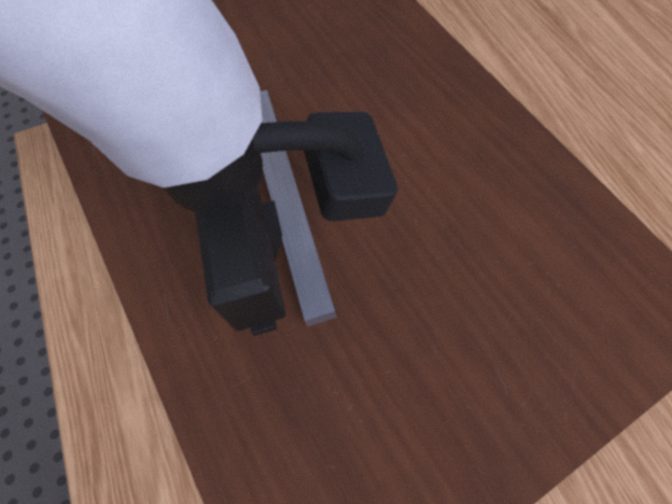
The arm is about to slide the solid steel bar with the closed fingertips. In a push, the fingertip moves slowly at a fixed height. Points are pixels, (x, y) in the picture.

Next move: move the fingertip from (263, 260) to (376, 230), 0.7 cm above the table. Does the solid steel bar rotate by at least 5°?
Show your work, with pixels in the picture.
In the picture, it goes mostly right.
The center of mass is at (285, 195).
The push's line passes below the center of mass.
Pushing right, below the center of mass, turns it counterclockwise.
Answer: Yes.
